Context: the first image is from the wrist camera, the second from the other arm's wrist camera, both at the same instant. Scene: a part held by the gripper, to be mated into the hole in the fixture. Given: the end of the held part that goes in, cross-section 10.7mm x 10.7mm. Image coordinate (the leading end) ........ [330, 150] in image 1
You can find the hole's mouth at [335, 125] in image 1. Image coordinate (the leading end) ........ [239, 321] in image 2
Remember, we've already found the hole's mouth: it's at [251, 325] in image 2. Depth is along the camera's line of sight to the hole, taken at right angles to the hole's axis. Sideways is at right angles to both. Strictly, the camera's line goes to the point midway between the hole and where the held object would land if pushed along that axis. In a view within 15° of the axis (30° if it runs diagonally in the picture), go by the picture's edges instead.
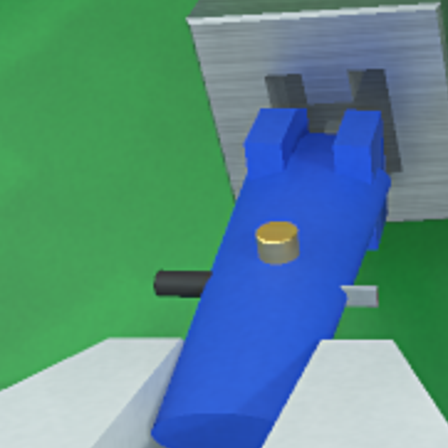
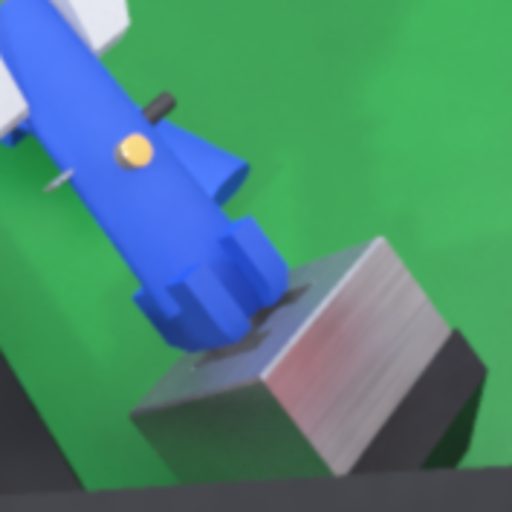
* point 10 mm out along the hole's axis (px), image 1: [314, 180]
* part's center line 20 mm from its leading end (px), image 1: [284, 273]
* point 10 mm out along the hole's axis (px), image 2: [193, 248]
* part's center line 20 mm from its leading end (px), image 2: [120, 166]
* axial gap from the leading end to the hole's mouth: 0.6 mm
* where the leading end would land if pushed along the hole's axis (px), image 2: [242, 325]
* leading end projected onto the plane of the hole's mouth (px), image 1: [331, 147]

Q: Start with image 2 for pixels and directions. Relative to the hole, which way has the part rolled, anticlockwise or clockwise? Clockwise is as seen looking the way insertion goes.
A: clockwise

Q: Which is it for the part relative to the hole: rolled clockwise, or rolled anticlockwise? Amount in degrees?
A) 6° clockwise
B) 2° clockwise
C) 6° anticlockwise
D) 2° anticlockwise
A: A

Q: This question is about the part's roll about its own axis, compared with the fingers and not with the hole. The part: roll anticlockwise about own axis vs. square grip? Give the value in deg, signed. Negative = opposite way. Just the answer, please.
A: -1

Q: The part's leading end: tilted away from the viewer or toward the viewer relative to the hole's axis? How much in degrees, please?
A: 0°

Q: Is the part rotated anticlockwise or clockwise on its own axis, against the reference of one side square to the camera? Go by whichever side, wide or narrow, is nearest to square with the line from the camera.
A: anticlockwise

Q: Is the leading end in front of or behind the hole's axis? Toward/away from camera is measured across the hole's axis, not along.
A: behind

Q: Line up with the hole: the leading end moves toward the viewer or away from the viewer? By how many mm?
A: toward, 2.3 mm
